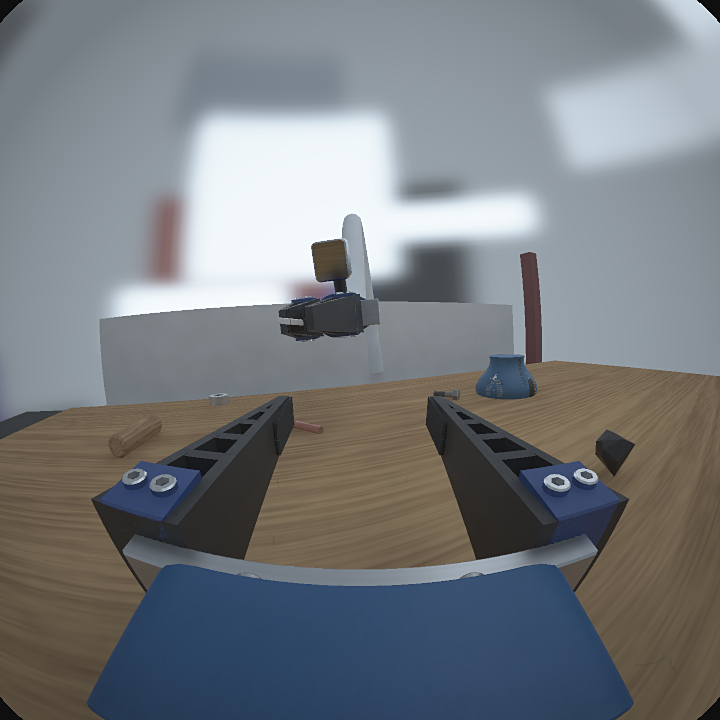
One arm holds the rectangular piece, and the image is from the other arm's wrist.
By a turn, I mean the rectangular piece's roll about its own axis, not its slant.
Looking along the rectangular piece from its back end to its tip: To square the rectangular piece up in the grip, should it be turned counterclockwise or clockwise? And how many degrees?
clockwise, 11°
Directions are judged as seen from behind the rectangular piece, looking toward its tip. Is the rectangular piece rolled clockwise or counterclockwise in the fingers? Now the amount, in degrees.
counterclockwise, 11°
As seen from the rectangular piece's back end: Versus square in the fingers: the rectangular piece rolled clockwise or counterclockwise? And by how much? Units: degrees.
counterclockwise, 11°
